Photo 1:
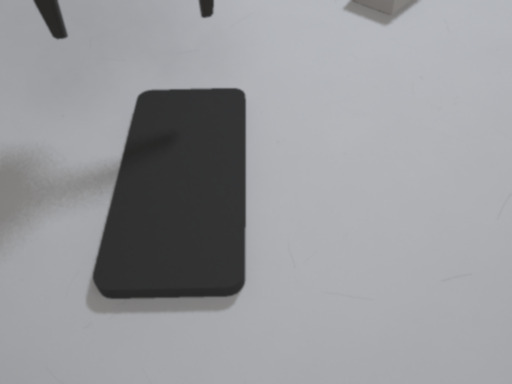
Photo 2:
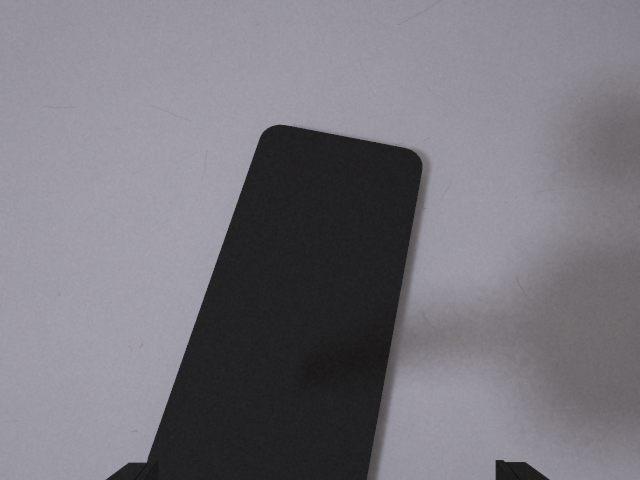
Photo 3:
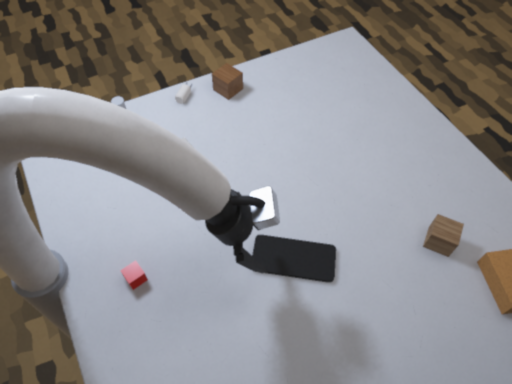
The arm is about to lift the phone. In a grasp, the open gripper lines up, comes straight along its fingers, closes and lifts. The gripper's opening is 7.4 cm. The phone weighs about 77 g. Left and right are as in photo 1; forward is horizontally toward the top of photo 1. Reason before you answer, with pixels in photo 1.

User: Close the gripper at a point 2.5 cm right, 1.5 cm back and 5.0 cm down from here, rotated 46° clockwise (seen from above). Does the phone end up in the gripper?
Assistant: Open fingertips: (144, 95) and (240, 135)
Their height above the table: 1.5 cm
Way in: clear.
Between the pads: nothing. They close 0.5 cm short of it.
Answer: No.
